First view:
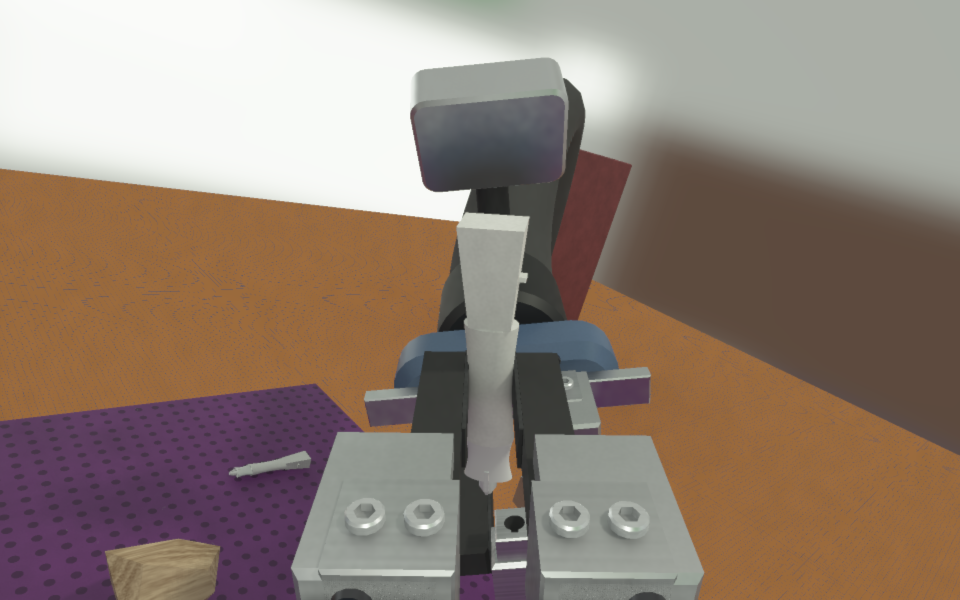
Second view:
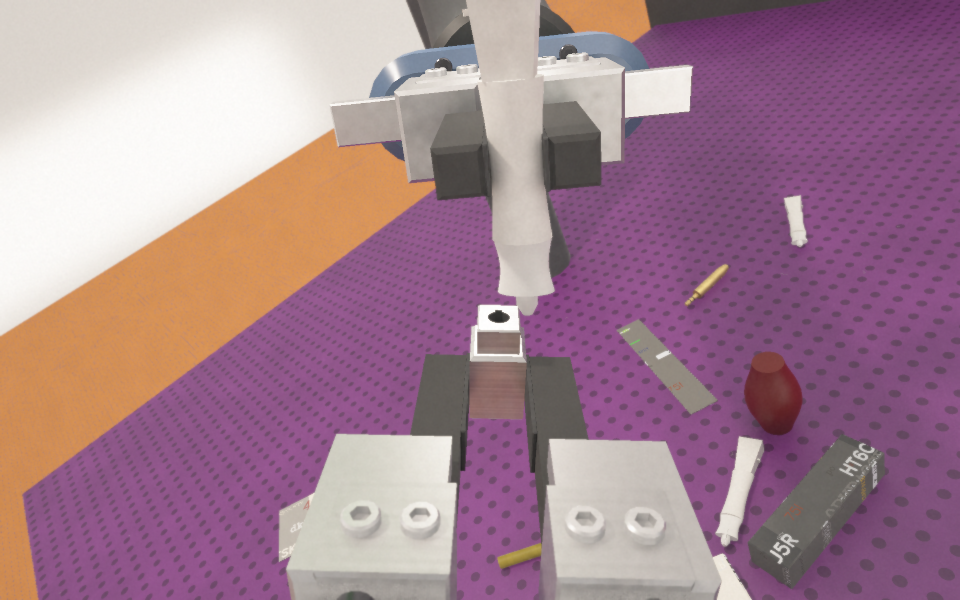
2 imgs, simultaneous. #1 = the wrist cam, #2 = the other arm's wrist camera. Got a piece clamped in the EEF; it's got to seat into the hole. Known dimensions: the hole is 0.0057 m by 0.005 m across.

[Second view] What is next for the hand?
Swing the piece's rear end 7° to the right and 4° nearer to the camera, pivoting on its tip. Twist it 10° anticlockwise, as seen from its rear end. Shift the piece 6.1 mm to the left and 5.7 mm further from the camera. Then guide it straight in.

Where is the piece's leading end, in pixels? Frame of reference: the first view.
[487, 490]

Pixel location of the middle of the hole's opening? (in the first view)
[514, 522]

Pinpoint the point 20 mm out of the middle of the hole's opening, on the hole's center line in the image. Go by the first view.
[507, 452]

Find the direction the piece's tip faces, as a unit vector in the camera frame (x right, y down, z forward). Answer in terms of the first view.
[-0.01, 0.90, 0.43]

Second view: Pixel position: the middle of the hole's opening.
[498, 317]

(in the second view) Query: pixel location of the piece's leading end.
[527, 313]

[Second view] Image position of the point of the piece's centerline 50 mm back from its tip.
[508, 53]

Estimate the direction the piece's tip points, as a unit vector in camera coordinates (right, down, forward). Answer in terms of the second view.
[0.10, 0.89, 0.44]

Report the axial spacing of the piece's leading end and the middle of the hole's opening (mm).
4.9 mm

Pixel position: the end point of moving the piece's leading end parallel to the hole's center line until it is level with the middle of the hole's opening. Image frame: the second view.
[526, 333]

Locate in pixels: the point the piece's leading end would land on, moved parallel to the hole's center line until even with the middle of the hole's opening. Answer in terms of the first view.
[489, 507]

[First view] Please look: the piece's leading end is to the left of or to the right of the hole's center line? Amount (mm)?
left, 5.5 mm

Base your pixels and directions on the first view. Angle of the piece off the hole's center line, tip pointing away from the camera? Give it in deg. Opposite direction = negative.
4
